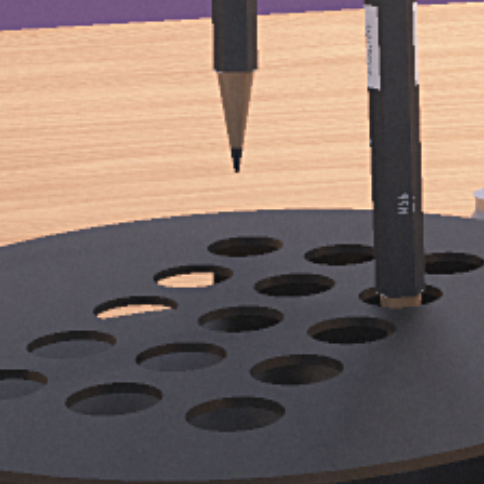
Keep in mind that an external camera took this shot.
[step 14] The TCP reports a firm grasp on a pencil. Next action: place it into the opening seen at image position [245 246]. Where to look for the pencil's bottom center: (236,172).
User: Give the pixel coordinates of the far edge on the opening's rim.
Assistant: (244,236)
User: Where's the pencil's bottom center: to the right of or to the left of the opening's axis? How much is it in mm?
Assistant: left, 1 mm
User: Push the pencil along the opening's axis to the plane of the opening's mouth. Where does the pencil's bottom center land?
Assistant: (240,227)
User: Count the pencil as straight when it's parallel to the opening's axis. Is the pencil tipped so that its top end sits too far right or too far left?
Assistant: right
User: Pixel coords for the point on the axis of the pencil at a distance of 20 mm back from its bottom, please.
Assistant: (235,87)
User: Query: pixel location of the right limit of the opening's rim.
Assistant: (283,244)
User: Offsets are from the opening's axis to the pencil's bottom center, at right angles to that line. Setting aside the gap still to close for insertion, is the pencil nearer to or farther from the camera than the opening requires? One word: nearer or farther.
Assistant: farther
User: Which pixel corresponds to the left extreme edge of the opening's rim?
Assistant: (206,248)
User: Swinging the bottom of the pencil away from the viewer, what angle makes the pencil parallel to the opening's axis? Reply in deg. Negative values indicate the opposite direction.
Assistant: 3
